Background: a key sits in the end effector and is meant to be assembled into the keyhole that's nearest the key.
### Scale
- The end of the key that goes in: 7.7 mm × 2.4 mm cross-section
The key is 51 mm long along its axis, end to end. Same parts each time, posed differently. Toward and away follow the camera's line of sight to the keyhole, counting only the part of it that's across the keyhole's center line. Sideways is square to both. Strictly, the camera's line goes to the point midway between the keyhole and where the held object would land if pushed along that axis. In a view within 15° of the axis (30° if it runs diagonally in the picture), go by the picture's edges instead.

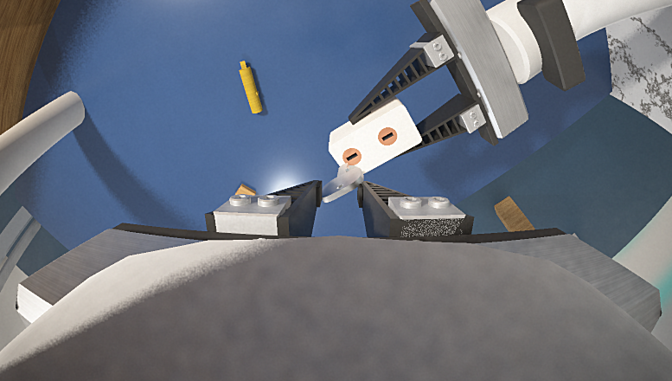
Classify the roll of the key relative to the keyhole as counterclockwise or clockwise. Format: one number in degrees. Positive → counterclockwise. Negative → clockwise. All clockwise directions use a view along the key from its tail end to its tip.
-2
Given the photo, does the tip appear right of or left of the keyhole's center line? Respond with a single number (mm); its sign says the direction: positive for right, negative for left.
-6
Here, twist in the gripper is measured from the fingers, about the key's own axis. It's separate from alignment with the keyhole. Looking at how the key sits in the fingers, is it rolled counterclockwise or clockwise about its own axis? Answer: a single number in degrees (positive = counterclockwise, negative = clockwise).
31
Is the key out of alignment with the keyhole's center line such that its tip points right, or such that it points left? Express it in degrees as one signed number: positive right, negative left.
2
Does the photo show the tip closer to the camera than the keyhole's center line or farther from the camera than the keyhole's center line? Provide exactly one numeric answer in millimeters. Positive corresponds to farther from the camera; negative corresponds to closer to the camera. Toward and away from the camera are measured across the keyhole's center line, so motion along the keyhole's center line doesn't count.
5
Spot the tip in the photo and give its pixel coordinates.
[344, 165]
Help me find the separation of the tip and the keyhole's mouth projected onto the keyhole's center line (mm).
3 mm

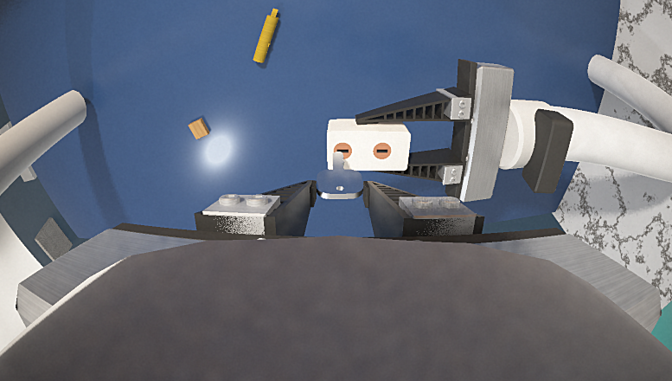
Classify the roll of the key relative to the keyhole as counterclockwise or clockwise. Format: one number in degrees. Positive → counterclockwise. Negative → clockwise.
-1
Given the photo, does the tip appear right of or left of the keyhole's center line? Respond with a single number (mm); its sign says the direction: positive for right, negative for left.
-3
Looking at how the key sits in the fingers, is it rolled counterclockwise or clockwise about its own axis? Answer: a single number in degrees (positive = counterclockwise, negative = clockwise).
0
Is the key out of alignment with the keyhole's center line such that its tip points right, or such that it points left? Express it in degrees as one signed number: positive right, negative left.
-2
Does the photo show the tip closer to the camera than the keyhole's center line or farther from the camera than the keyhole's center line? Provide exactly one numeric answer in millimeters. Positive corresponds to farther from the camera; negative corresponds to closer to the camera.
-3
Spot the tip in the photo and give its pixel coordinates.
[338, 152]
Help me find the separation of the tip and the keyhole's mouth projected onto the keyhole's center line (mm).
9 mm

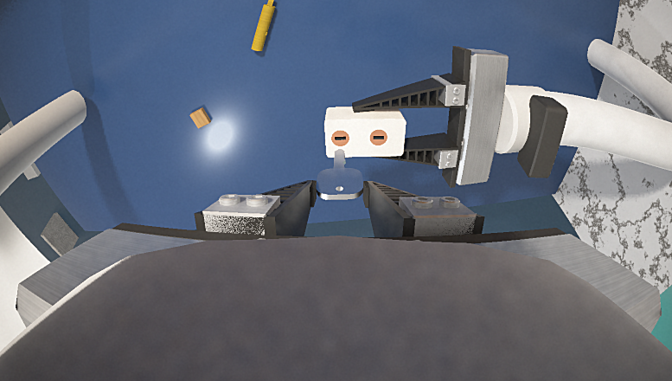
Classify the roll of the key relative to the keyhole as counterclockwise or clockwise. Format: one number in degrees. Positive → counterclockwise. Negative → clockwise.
0
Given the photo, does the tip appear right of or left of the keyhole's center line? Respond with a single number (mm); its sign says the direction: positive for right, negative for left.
0
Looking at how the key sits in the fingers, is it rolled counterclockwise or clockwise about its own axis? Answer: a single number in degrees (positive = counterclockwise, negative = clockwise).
3
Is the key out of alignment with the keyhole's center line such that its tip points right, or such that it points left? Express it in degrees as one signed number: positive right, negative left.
0
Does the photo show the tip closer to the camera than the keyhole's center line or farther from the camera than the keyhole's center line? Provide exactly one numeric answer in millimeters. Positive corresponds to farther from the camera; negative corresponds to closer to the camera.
0
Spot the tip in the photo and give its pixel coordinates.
[340, 150]
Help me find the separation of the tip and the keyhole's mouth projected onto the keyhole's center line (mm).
20 mm

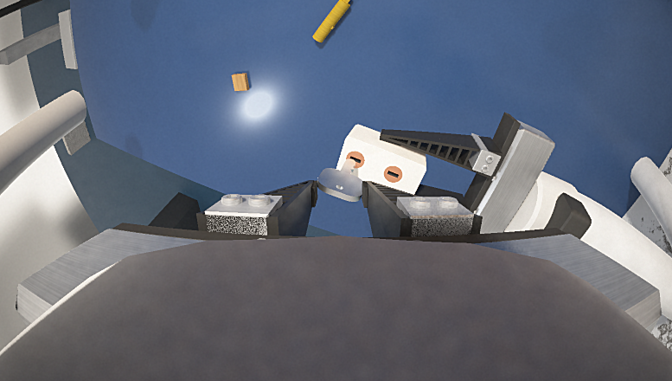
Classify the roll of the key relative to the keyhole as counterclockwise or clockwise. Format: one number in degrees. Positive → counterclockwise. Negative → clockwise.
0
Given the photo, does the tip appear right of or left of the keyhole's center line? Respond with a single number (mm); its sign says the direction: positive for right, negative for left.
-2
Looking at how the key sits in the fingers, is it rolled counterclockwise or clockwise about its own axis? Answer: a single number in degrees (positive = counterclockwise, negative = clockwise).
-16
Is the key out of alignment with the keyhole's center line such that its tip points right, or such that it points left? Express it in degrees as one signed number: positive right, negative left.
-2
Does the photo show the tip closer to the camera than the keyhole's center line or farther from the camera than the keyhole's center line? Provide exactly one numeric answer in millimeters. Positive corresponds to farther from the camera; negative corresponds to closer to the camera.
0
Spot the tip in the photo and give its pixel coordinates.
[351, 160]
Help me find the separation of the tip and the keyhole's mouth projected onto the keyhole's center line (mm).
4 mm

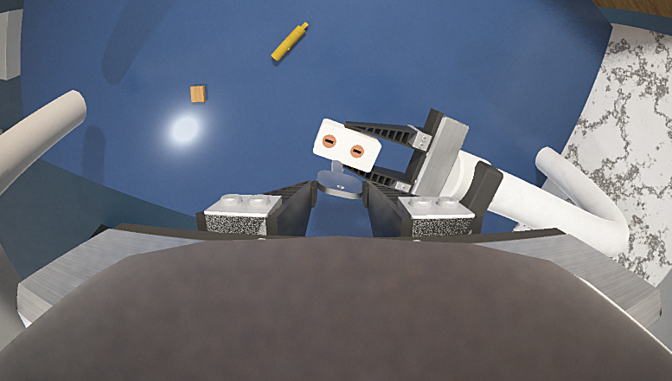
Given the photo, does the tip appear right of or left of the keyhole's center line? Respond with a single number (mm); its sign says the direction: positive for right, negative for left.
5
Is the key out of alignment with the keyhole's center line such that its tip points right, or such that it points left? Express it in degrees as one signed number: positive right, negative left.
0
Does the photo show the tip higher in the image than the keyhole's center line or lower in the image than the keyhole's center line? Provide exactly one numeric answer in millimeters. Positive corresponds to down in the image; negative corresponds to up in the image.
-3
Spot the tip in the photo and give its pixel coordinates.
[337, 161]
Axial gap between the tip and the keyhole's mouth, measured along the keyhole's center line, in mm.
Can't tell exactly when looking along the axis: probably 63 to 89 mm. A side view would help.

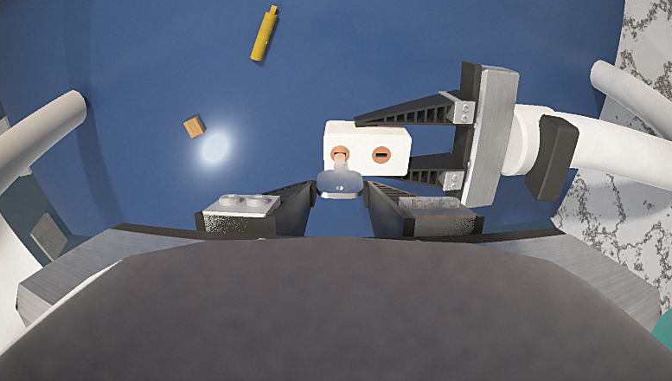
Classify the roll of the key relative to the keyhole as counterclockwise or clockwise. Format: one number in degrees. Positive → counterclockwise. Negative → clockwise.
0
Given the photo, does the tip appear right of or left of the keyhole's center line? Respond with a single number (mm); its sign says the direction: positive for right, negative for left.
0
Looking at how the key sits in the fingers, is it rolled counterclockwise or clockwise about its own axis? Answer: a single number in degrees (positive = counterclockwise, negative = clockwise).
0
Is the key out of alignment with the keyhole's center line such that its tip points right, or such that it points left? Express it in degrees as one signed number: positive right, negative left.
0
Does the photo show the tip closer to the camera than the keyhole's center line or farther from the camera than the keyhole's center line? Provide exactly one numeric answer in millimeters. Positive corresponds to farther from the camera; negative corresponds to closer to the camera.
0
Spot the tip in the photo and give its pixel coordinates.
[340, 154]
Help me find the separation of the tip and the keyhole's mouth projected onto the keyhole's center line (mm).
0 mm

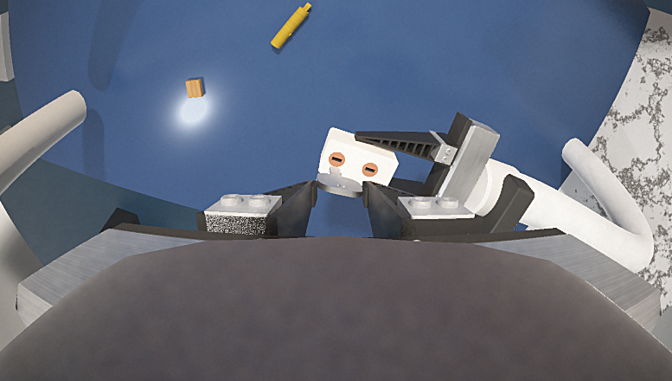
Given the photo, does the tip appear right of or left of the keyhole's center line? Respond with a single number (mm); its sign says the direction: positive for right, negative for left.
-2
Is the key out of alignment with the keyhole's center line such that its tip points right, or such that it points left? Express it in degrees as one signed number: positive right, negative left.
-5
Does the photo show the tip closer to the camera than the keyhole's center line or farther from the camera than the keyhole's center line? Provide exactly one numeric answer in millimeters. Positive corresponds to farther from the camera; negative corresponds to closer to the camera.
-6
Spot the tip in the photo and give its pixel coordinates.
[334, 168]
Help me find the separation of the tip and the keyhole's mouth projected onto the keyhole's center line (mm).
27 mm

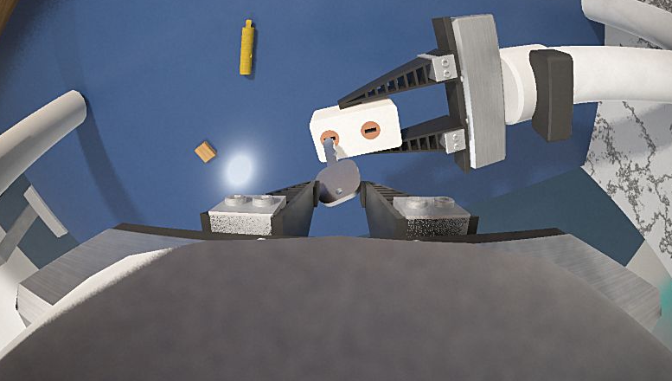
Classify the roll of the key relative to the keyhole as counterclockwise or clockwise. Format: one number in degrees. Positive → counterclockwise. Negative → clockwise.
13
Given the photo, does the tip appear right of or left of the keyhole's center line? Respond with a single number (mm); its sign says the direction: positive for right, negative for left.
-1
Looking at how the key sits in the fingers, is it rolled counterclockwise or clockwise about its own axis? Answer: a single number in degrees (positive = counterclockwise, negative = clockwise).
26
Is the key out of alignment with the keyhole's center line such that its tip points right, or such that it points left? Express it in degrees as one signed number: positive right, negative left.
-13
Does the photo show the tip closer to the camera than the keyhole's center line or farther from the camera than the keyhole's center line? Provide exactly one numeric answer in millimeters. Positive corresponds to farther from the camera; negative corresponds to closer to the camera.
-3
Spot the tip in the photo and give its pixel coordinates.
[327, 139]
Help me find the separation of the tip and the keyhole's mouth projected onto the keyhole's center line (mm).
8 mm
